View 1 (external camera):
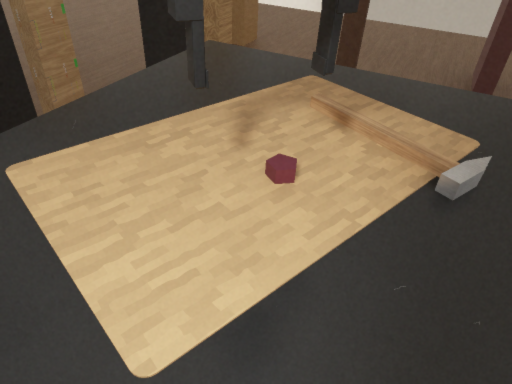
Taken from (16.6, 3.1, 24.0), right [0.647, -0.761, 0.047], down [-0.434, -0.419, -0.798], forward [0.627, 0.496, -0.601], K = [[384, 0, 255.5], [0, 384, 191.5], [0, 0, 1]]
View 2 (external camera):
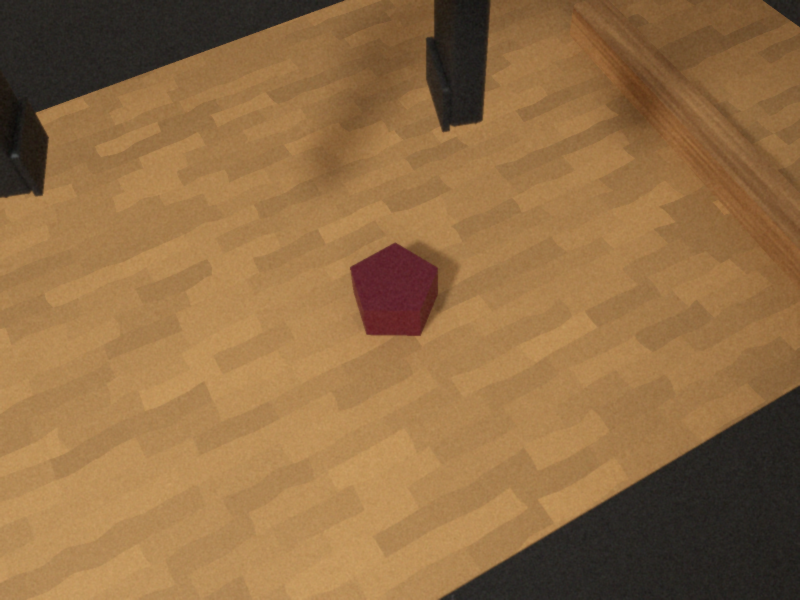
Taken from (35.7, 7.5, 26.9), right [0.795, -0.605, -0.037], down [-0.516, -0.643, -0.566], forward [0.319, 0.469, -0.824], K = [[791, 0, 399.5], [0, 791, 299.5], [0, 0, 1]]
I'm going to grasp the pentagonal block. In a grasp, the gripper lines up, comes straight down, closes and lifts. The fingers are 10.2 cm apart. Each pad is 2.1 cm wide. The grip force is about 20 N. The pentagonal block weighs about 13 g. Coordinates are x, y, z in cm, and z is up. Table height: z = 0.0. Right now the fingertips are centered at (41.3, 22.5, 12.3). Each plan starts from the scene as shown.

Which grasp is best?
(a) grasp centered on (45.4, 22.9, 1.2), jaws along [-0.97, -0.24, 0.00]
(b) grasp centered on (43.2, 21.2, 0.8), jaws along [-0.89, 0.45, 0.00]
(a)
